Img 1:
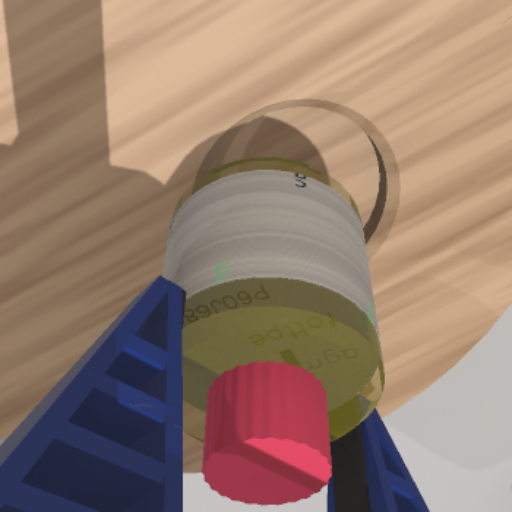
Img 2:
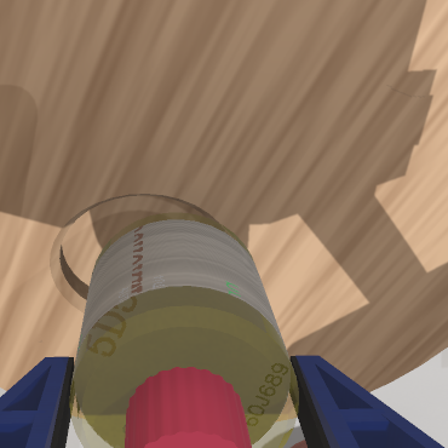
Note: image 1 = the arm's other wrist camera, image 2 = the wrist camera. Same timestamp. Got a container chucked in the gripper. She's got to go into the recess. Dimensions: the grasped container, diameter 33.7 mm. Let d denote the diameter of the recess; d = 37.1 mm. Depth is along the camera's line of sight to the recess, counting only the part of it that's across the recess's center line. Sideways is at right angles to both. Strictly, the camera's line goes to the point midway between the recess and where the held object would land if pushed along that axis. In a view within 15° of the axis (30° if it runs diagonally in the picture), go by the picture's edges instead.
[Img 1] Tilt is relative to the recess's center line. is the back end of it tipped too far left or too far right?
left
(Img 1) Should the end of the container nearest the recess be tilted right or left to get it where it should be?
left
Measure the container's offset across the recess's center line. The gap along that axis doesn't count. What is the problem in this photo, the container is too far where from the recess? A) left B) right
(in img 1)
A
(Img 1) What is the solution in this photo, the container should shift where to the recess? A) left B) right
B
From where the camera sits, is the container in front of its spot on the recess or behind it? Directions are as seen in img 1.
in front
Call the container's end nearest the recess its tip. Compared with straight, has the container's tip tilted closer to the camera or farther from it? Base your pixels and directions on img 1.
Closer to the camera.
